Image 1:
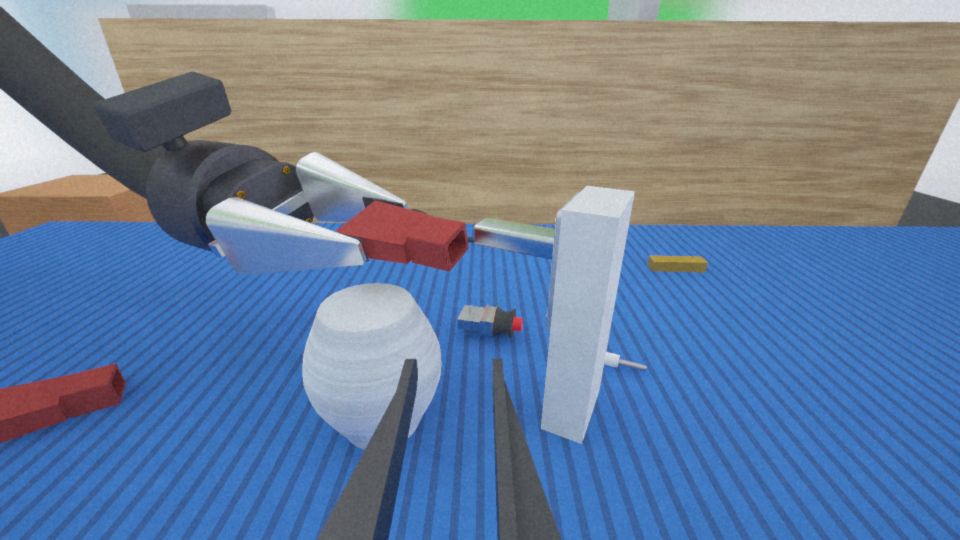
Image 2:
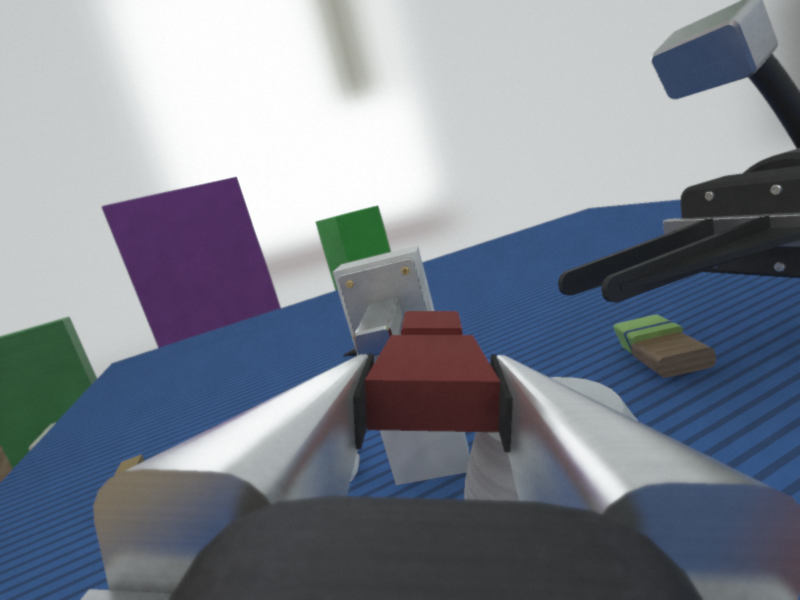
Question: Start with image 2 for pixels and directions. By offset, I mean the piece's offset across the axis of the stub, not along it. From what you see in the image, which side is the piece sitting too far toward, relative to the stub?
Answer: The right
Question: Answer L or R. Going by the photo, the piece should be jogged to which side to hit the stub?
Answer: L
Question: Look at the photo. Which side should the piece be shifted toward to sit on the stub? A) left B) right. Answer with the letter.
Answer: A
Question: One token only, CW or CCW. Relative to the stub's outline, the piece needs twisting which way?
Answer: CCW
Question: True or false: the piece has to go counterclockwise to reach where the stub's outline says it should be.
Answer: True.
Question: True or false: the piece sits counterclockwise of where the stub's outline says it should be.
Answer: False.
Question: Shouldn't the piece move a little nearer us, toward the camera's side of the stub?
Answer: No
